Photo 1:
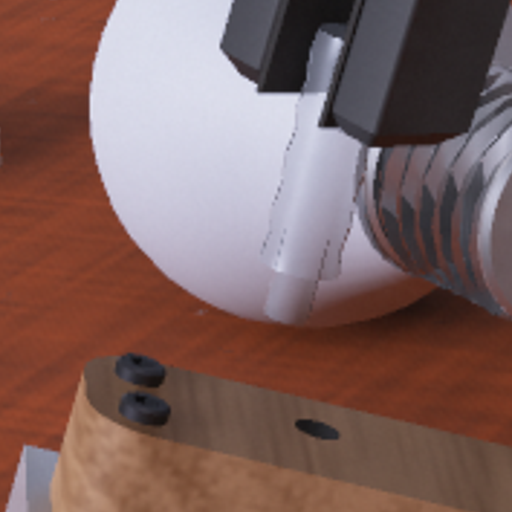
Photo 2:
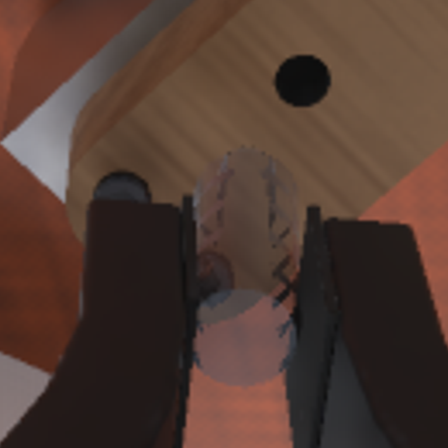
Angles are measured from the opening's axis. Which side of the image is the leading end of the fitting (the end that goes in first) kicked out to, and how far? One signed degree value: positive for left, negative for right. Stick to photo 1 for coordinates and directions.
-3°
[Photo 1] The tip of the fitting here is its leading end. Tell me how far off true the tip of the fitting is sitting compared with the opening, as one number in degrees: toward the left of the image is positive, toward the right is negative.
-3°
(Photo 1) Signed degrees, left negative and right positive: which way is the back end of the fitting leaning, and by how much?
-3°
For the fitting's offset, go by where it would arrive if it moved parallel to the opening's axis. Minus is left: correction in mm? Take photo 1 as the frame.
6 mm
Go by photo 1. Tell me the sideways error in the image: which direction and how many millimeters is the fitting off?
Left, 6 mm
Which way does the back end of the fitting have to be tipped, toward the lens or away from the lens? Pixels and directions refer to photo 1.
Toward the lens
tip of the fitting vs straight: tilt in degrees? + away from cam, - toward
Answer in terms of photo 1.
-2°
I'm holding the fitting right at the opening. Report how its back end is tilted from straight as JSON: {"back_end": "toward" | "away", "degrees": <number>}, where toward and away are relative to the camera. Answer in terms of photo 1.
{"back_end": "away", "degrees": 2}
